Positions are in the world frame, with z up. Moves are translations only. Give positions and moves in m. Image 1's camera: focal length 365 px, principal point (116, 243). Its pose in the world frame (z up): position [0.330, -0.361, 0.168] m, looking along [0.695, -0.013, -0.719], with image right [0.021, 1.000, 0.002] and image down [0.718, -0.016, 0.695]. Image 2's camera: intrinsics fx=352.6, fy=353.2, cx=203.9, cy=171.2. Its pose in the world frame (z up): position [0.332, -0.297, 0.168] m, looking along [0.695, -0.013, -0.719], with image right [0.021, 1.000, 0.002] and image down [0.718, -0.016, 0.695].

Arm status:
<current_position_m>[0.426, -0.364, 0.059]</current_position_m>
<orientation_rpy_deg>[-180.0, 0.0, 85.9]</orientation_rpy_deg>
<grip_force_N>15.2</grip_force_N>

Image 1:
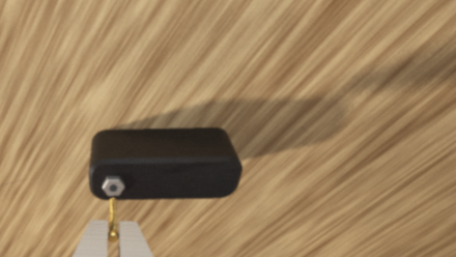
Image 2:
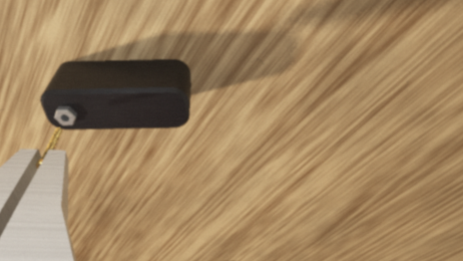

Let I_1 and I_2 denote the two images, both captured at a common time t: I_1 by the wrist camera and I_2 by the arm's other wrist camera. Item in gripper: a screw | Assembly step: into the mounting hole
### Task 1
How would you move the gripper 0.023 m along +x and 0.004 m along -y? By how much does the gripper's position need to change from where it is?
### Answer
[0.023, -0.004, 0.000]

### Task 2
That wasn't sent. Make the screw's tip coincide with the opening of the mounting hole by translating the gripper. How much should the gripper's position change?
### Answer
[0.000, 0.000, -0.009]
